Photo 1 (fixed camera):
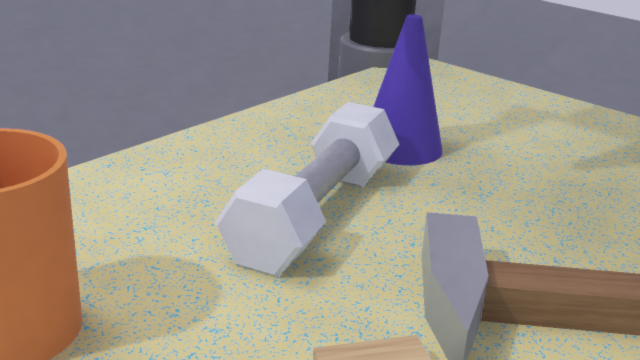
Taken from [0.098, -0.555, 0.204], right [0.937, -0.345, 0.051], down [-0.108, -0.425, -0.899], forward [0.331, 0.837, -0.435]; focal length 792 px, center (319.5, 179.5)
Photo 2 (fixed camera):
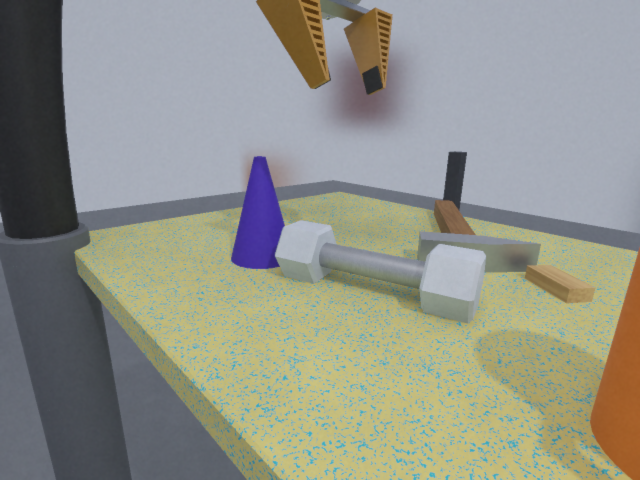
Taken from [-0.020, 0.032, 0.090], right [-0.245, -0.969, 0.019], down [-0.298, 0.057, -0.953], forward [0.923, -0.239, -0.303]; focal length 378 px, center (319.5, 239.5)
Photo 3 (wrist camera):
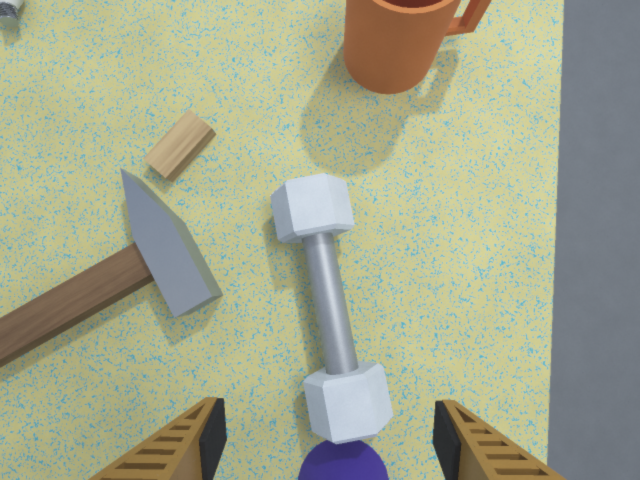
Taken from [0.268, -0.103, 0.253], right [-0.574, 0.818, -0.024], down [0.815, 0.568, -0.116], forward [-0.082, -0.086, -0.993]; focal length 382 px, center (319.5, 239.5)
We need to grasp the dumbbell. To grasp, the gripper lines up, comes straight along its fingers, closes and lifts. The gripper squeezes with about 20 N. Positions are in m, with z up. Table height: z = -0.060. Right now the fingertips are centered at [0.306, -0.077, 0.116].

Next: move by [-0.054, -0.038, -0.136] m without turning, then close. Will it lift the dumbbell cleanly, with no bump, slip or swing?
No.

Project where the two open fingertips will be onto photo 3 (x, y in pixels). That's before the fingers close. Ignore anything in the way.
[278, 256] and [377, 256]

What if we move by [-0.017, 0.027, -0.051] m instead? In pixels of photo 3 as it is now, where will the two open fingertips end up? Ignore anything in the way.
[321, 385] and [473, 386]

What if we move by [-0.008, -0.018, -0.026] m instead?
[219, 354] and [390, 356]

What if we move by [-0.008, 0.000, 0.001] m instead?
[240, 398] and [447, 400]

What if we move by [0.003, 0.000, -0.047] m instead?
[249, 390] and [402, 392]

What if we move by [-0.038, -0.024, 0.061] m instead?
[159, 288] and [519, 289]

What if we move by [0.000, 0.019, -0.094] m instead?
[294, 382] and [417, 383]
